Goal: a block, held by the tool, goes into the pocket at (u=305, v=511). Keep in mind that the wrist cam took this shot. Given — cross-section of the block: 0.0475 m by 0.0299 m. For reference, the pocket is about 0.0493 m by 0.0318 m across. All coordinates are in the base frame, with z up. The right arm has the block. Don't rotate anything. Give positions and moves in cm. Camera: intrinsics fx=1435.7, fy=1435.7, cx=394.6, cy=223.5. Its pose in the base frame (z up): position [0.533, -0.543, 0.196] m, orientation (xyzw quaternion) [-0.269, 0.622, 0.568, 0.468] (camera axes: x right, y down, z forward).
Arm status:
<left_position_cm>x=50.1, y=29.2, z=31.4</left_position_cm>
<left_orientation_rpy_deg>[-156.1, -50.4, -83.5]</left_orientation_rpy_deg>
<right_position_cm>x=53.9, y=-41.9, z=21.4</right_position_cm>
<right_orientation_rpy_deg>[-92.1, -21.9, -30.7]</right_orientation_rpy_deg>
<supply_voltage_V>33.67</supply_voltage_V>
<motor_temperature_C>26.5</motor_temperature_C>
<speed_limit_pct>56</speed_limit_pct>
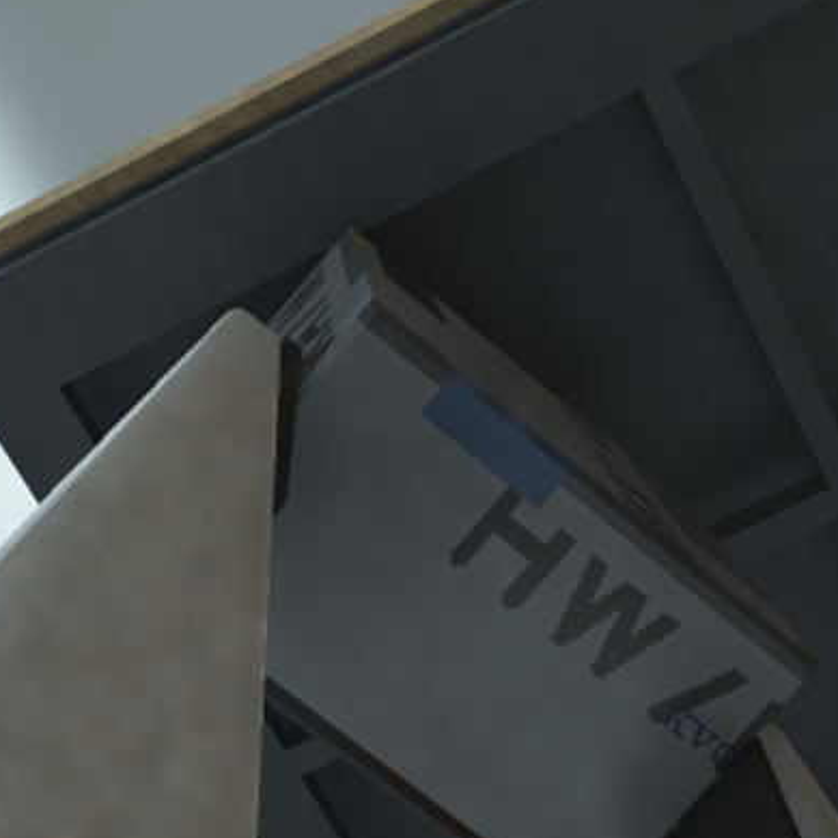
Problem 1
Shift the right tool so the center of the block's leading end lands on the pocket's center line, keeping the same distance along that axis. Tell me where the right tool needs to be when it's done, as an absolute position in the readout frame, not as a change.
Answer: x=54.0, y=-42.0, z=22.8

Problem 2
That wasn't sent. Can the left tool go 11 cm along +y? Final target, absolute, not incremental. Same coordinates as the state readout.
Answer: x=50.1, y=40.2, z=31.4

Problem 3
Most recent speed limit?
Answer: 56%
